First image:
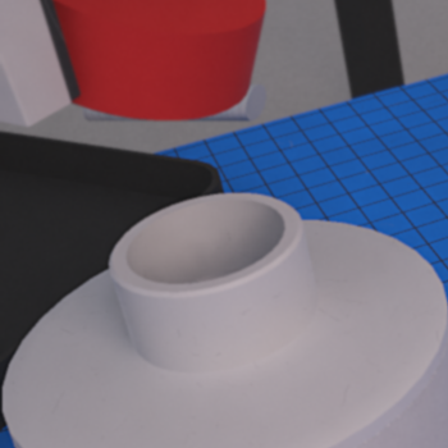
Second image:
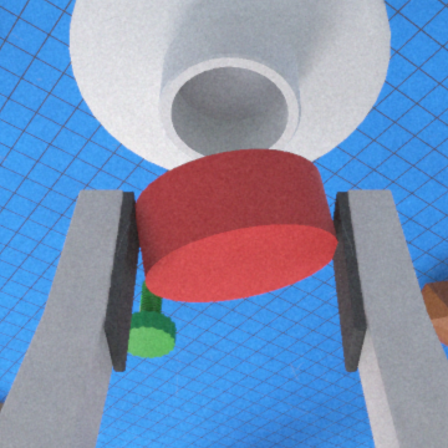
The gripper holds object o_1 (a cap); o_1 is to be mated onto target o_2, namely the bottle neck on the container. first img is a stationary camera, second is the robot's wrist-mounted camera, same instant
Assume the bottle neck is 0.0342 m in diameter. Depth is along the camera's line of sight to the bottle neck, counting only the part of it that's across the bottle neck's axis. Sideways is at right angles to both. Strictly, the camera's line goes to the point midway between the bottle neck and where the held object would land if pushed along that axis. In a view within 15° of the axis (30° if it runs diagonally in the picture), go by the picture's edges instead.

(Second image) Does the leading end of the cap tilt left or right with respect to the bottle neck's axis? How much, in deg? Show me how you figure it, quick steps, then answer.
Leading end at (228, 197)
10 mm back along its center line: (237, 242)
If it were straight, that would be at (227, 234)
The difference has a component of 9.8 px right
At about 5.13 px/mm, that's 9.8 / 5.13 = 1.9 mm
Its back end leans asin(1.9 / 10) = 11° that way, so its leading end points left
Final answer: left, 11°
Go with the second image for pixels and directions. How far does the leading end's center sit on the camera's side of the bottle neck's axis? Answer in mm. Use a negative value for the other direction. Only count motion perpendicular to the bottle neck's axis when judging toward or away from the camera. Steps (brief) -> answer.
The second image: leading end at (228, 197), bottle neck at (229, 116)
The first image: leading end at (134, 64), bottle neck at (206, 239)
Let g be the gap along the axis, d the offset away from the second image's camera, and s the offset to the right in the second image
s ≈ -0.2 mm
In the second image it looks 16.1 mm out along the axis: 0.62 g + 0.78 d = 16.1
In the first image it looks 31.3 mm out along the axis: 0.87 g - 0.37 d + 0.33 s = 31.3
Solving: g = 33.5 mm, d = -6.0 mm
Final answer: 6.0
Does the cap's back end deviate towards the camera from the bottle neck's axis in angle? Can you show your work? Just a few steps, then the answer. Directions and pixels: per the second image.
If it were straight, the cap would be seen about 45° from end-on
It's seen about 64° from end-on
Its back end leans 64 - 45 = 19° away from the camera, so its leading end points towards the camera
Final answer: no
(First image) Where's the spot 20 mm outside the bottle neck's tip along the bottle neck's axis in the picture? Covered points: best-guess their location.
(180, 140)
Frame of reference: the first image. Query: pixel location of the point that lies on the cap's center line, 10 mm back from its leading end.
(142, 10)
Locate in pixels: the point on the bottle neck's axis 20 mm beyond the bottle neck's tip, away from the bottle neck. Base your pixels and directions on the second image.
(229, 173)
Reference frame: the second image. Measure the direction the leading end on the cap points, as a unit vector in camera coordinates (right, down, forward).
[-0.19, -0.91, 0.37]
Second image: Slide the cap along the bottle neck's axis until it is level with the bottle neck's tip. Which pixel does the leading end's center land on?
(229, 95)
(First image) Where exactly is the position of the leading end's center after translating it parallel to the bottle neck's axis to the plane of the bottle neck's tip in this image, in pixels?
(180, 233)
